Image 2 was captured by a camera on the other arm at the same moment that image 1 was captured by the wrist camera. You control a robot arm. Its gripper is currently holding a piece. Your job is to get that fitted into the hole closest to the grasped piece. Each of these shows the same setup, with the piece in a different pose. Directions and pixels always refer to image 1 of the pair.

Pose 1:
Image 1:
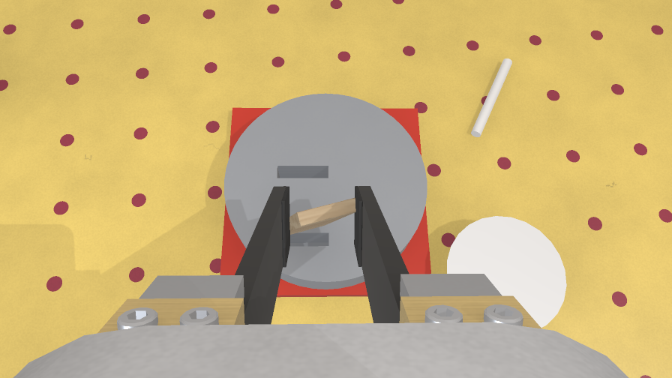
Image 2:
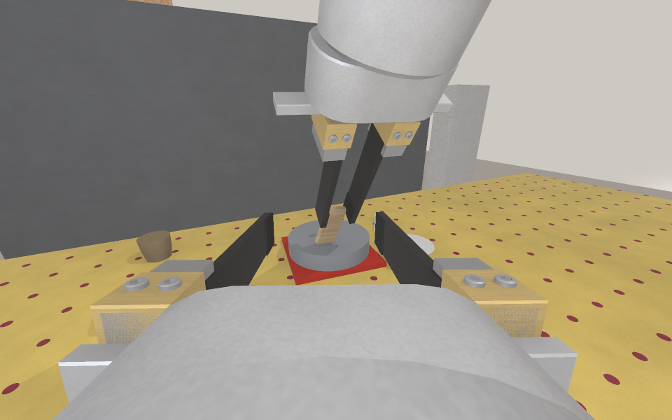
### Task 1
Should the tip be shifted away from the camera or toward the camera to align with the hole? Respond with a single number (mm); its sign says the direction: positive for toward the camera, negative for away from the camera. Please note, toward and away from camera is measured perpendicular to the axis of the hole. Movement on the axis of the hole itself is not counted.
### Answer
+4

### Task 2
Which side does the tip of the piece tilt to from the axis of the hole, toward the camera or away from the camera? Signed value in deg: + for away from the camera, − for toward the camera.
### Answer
+12

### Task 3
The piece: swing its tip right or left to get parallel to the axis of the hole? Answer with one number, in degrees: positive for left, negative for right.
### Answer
-15
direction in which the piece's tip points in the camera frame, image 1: [-0.32, 0.20, 0.93]

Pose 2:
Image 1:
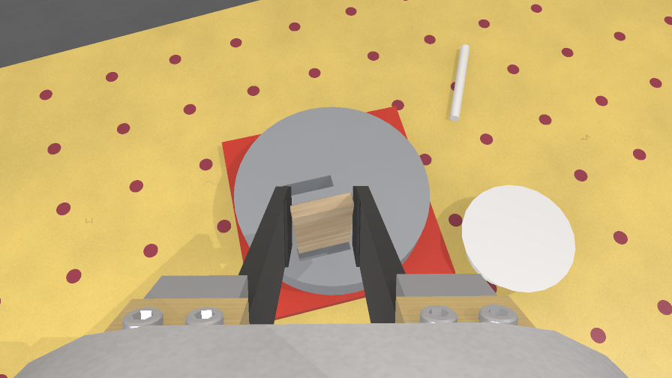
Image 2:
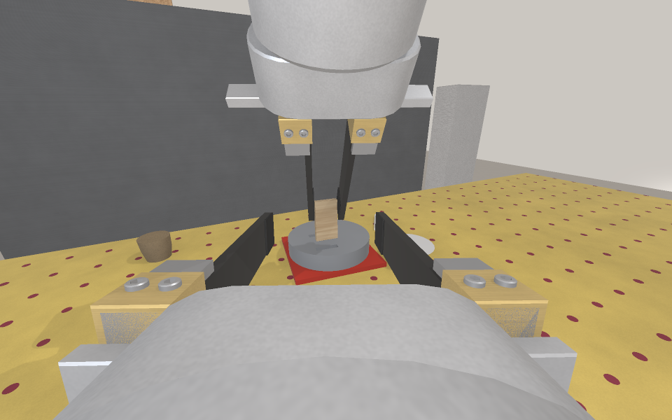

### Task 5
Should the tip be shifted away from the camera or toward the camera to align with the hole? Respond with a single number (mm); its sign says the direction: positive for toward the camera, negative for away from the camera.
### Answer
0

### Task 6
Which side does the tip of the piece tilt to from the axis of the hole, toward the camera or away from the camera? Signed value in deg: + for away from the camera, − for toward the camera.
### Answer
0

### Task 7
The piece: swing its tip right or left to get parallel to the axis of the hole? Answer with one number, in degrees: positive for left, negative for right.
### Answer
0
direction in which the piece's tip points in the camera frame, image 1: [-0.01, 0.41, 0.91]
